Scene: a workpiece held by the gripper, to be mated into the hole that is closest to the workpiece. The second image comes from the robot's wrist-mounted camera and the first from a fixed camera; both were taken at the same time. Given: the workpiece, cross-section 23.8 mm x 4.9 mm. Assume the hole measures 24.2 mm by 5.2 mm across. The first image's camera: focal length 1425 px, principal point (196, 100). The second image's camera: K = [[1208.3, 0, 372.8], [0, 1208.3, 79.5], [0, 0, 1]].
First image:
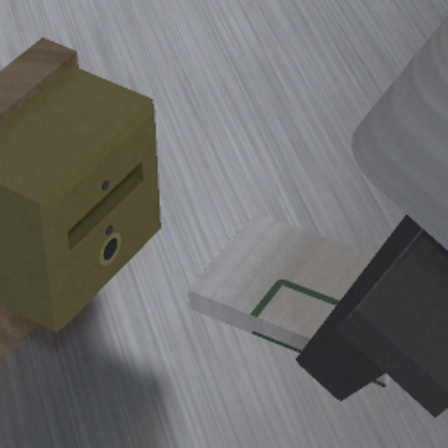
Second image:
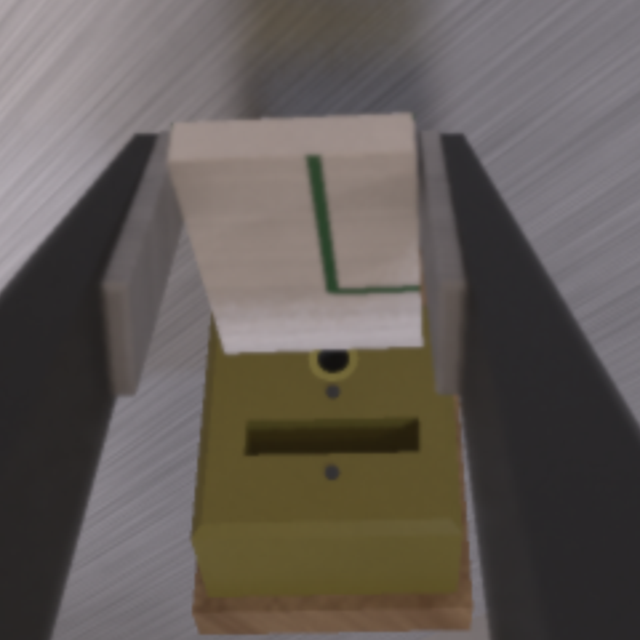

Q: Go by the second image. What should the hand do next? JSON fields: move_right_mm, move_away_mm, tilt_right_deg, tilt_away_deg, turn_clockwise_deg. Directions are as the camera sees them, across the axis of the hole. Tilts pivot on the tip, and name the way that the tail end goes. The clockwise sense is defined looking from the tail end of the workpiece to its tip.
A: {"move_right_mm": 0.0, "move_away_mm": 0.0, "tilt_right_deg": 2, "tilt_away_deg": 3, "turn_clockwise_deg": 0}
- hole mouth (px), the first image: (106, 205)
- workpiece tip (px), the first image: (222, 259)
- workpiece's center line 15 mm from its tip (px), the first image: (292, 285)
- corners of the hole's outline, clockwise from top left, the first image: (67, 232), (142, 160), (143, 180), (69, 251)
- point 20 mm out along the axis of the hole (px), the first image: (190, 244)
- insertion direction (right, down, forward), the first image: [-0.83, -0.34, 0.45]
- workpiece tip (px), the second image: (323, 332)
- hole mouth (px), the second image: (332, 436)
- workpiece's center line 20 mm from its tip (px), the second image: (309, 245)
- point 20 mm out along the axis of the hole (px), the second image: (326, 362)
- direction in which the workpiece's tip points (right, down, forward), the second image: [0.05, 0.64, 0.77]
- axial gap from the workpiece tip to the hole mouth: 27 mm
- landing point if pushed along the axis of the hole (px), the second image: (332, 436)
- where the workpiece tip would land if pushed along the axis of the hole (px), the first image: (106, 205)
